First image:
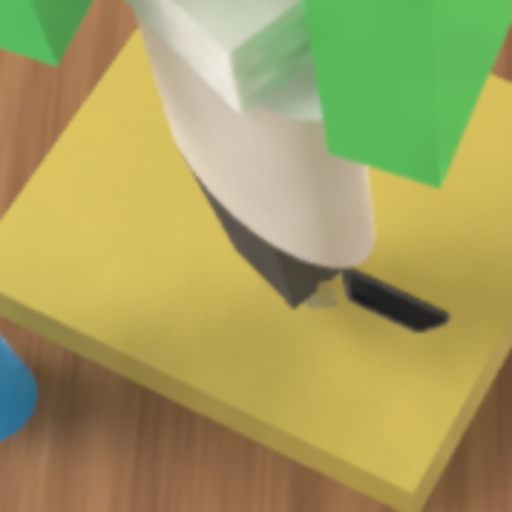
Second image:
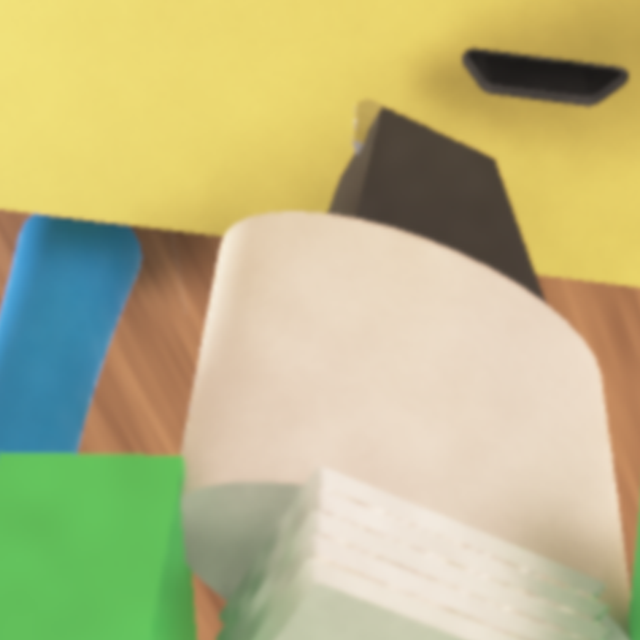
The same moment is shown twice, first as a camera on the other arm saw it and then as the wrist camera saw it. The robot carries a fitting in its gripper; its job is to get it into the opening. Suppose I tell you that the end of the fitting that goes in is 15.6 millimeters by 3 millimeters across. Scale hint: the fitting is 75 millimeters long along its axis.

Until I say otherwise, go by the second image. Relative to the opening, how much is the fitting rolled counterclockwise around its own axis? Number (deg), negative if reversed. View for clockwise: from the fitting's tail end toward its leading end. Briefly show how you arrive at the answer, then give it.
Across its leading end, its midline runs from (363, 107) to (471, 157)
Matched to the opening, that would run from (357, 125) to (477, 140)
So it's rolled about 20° clockwise
So: -20

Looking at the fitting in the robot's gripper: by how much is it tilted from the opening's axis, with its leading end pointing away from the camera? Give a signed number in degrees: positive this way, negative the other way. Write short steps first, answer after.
If it were straight, the fitting would be seen about 30° from end-on
It's seen about 30° from end-on
Its tail end leans 30 - 30 = 0°
So: 0

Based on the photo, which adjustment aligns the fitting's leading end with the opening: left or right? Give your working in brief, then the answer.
Leading end at (417, 132), opening at (543, 79)
Gap along the axis ≈ 5.0 mm
Pushed straight in, it lands at (418, 109)
Its miss has a component of 126.4 px left
Scale that way ≈ 9.41 px/mm
Offset = 126.4 / 9.41 = 13.4 mm
So: right

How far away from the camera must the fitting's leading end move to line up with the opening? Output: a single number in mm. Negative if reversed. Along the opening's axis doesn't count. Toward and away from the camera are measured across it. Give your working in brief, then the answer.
The second image: leading end at (417, 132), opening at (543, 79)
The first image: leading end at (295, 282), opening at (391, 303)
Let g be the gap along the axis, d the offset away from the second image's camera, and s the offset to the right in the second image
s ≈ -13.4 mm
In the second image it looks 4.0 mm out along the axis: 0.48 g + 0.87 d + 0.07 s = 4.0
In the first image it looks 4.5 mm out along the axis: 0.45 g - 0.83 d - 0.34 s = 4.5
Solving: g = 5.1 mm, d = 2.8 mm
So: -2.8

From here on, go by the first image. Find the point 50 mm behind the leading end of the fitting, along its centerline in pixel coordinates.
(250, 85)

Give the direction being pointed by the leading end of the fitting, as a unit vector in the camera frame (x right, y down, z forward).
[-0.02, 0.38, 0.92]

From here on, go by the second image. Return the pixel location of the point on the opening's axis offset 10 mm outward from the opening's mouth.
(548, 126)

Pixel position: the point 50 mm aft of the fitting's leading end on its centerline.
(412, 455)

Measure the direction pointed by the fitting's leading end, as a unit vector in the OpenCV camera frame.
[0.02, -0.50, 0.86]

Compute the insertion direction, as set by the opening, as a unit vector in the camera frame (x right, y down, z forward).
[0.02, -0.50, 0.86]

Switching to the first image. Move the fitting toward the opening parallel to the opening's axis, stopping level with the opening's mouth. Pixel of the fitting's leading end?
(298, 298)
